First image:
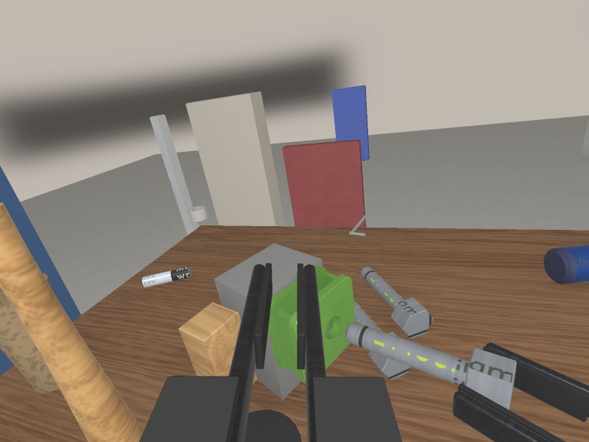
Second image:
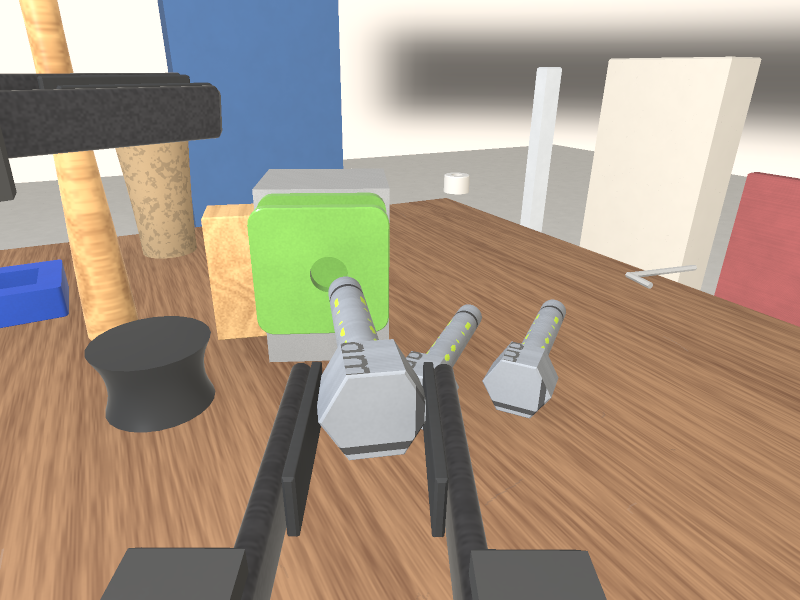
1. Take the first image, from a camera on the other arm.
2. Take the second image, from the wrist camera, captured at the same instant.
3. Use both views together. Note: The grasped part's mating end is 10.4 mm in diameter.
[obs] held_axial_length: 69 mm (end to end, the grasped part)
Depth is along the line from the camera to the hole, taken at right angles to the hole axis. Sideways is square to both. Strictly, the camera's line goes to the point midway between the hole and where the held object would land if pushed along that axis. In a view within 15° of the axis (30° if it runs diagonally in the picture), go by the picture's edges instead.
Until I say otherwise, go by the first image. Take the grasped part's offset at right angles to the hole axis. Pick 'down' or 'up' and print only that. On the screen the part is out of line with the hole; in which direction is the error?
up
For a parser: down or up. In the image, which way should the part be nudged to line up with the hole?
down
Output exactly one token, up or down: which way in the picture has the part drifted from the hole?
up
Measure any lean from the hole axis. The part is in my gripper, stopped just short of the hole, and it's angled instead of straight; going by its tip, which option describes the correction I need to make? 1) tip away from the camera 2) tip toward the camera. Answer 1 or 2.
1
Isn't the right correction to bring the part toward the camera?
Yes
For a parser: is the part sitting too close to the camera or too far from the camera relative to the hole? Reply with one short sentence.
It is too far from the camera.
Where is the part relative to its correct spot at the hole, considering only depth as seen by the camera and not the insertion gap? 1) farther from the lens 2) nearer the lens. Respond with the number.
1
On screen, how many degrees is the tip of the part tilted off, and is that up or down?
6°, down
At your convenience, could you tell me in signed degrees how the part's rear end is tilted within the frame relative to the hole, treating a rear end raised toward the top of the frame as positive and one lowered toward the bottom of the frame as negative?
+6°
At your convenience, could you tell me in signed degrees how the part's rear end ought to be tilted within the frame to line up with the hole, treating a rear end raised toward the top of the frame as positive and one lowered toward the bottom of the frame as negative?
-6°
